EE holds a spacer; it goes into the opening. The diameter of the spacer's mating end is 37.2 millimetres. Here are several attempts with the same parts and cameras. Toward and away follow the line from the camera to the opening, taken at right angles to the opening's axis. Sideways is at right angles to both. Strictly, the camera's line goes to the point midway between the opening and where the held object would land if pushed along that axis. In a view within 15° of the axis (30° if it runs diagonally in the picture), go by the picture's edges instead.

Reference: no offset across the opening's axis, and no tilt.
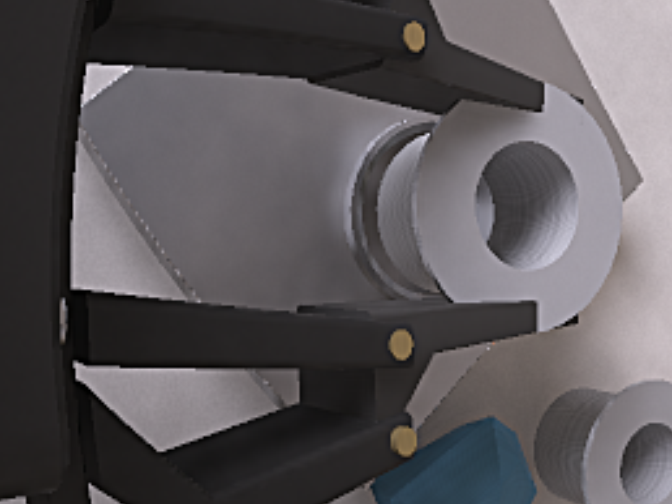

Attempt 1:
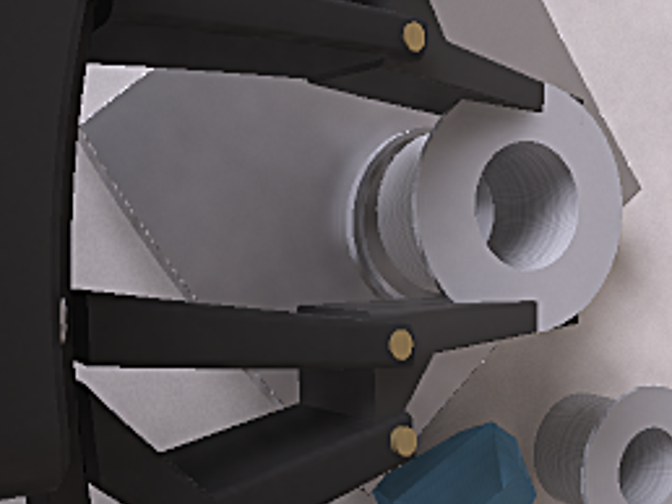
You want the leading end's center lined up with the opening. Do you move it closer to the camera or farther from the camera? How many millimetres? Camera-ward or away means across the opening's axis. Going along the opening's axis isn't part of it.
farther, 1.2 mm
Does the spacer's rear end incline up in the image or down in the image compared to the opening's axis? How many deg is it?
0.0 degrees
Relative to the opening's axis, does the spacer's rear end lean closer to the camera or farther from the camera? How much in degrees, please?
0.0 degrees
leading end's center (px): [448, 211]

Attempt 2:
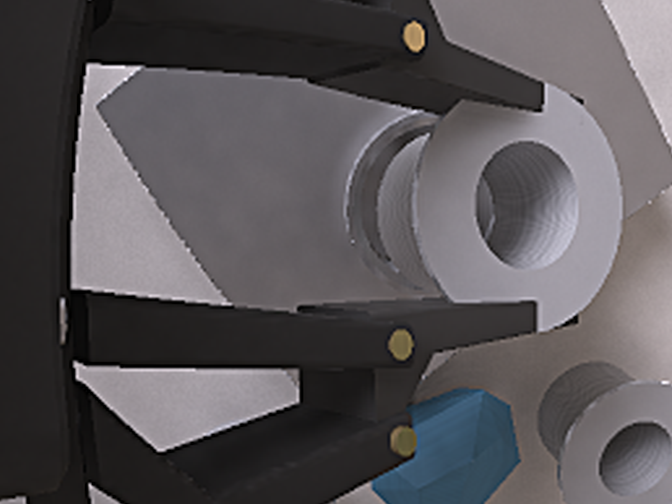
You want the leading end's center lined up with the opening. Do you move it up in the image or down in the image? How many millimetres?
down, 0.3 mm
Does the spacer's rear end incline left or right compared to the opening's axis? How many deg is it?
right, 16.8 degrees
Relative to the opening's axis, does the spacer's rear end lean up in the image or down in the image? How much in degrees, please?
up, 10.3 degrees
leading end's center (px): [448, 211]

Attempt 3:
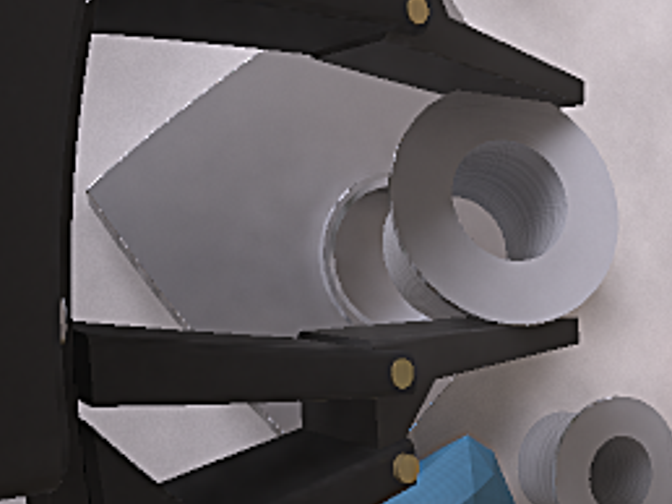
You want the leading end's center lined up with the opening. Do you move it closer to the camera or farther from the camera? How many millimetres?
closer, 0.7 mm
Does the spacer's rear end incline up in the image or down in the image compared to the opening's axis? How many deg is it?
up, 11.4 degrees
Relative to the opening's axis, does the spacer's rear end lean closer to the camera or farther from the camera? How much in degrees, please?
closer, 3.3 degrees
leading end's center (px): [457, 248]

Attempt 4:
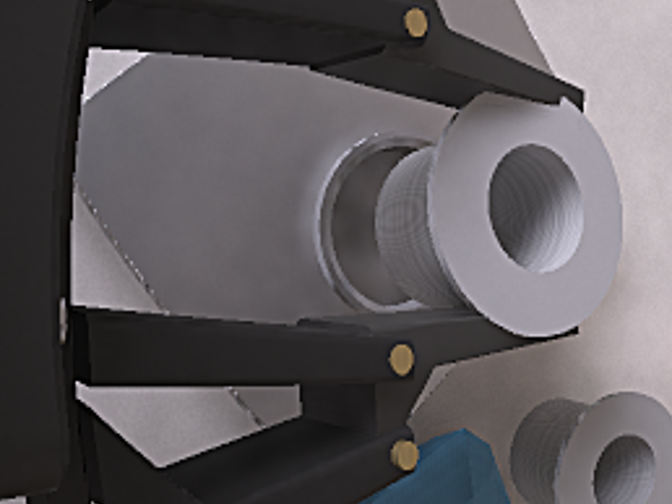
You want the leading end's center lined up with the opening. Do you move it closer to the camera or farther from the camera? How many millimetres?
closer, 4.1 mm
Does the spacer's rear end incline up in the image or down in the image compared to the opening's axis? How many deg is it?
up, 5.2 degrees
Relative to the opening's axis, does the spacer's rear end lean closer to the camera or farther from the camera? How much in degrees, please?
farther, 5.8 degrees
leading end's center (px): [444, 227]

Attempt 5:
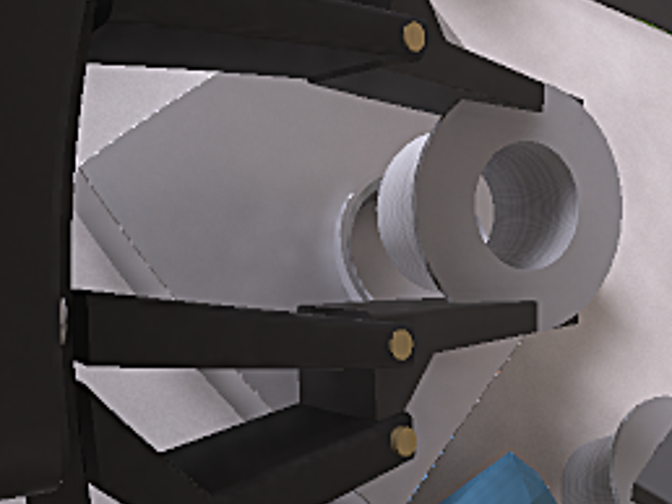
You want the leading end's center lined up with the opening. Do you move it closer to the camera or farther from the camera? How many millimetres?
farther, 1.0 mm
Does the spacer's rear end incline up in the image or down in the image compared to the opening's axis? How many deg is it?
down, 16.0 degrees
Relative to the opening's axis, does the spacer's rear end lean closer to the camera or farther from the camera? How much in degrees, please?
closer, 14.2 degrees
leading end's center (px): [448, 211]

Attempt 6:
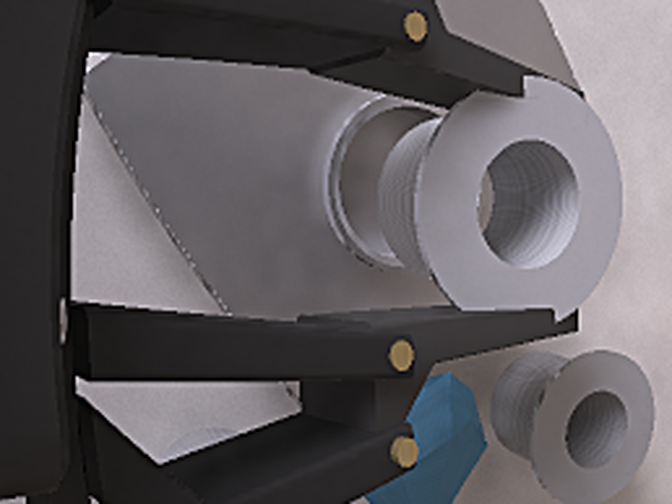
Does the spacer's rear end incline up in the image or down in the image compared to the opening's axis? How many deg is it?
up, 1.1 degrees
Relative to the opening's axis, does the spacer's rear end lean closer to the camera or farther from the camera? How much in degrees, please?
farther, 1.3 degrees
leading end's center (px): [448, 199]

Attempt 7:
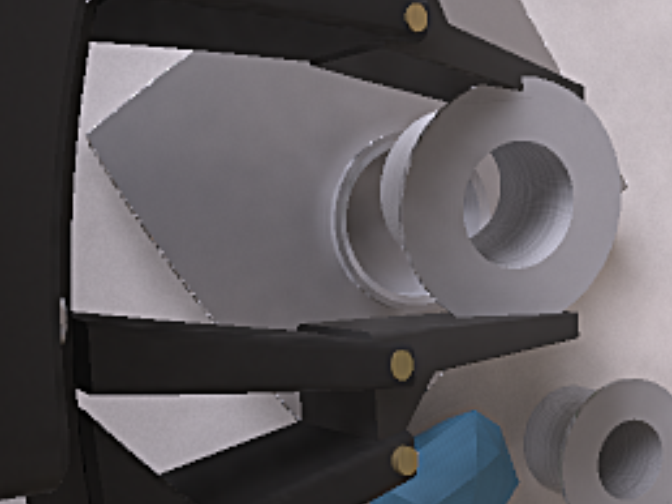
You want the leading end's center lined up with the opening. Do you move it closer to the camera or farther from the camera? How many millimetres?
closer, 1.9 mm
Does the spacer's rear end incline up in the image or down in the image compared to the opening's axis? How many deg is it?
down, 9.3 degrees
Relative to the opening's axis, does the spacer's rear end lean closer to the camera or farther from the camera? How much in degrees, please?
closer, 1.6 degrees
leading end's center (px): [453, 188]
